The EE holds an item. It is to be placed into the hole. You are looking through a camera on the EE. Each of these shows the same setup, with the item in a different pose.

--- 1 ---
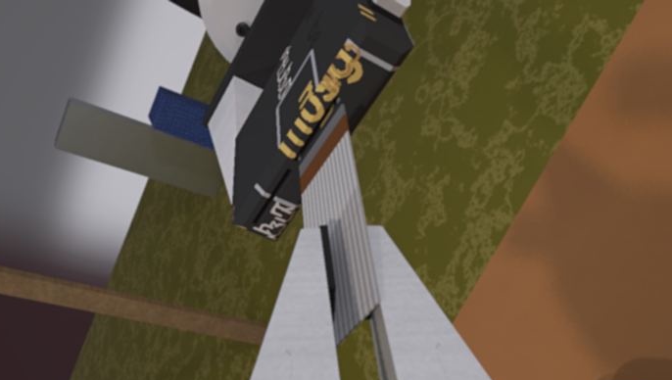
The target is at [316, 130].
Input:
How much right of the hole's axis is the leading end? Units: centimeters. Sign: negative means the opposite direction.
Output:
0.07

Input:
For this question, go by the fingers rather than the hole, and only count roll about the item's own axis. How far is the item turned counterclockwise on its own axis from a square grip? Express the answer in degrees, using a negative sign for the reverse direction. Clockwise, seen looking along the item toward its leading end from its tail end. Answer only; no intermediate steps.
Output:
-30

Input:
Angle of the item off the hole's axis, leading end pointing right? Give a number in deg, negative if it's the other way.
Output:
1
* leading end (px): [320, 136]

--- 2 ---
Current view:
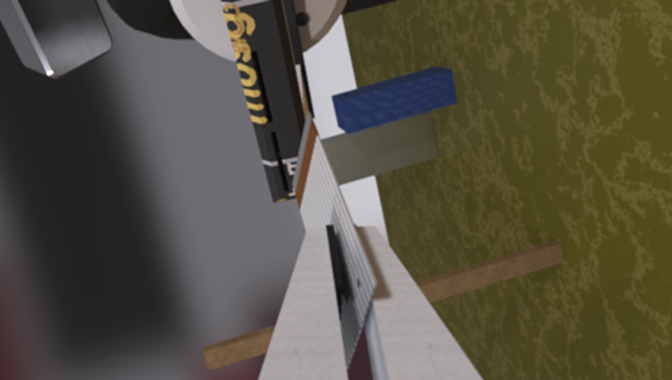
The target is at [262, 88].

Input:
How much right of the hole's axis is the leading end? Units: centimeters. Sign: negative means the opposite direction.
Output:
0.65

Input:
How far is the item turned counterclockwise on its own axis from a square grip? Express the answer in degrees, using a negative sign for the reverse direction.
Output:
-11

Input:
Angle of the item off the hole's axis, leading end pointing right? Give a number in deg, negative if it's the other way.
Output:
-4
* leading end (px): [300, 149]

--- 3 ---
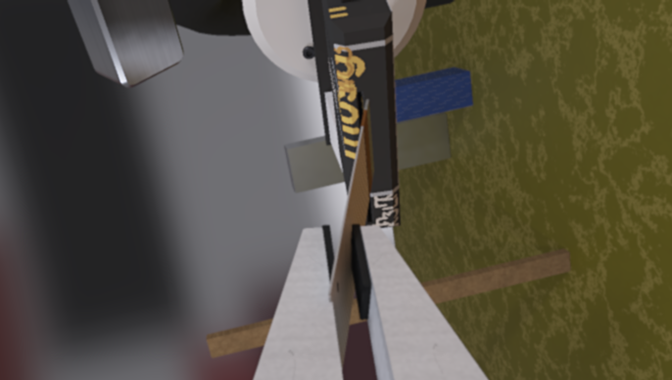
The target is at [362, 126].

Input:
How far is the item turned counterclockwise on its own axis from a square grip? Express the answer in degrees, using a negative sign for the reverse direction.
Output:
8

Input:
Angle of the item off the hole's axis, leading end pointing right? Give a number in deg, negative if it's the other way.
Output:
13
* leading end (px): [370, 136]

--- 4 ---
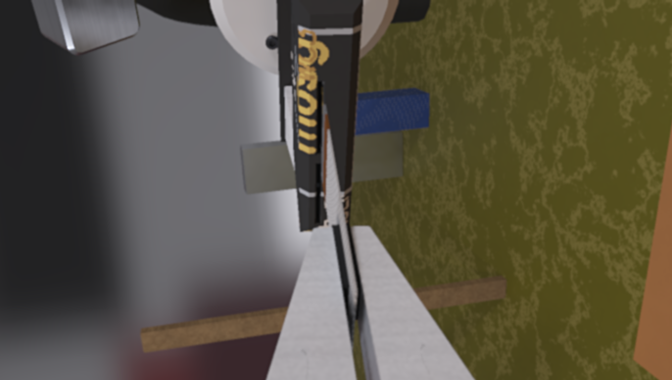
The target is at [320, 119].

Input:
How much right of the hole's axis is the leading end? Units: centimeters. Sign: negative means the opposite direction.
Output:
0.00

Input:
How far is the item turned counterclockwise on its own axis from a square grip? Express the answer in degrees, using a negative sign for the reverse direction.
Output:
0

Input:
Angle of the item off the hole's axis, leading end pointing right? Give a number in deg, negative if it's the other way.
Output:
0
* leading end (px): [323, 141]

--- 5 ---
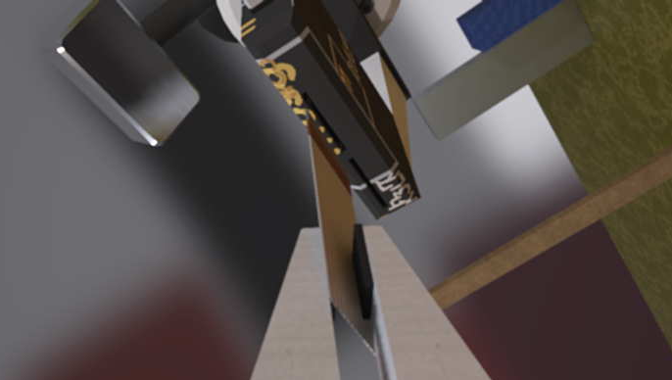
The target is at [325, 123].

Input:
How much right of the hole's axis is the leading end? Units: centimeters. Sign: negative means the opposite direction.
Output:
-0.03

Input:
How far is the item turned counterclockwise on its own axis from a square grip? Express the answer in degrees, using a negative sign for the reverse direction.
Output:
30

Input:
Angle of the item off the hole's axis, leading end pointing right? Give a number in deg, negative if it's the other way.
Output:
1
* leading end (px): [326, 141]
